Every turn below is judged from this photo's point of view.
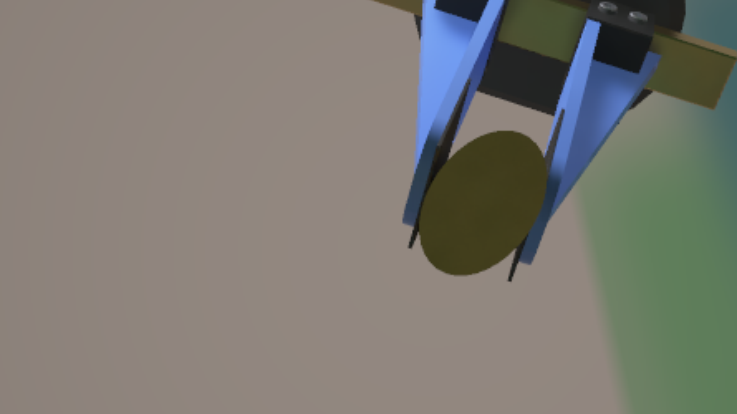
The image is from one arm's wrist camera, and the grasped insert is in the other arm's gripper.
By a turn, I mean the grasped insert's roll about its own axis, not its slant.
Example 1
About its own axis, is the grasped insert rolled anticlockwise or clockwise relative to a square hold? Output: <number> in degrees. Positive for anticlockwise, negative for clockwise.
-17
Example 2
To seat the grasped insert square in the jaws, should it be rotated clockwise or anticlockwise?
anticlockwise
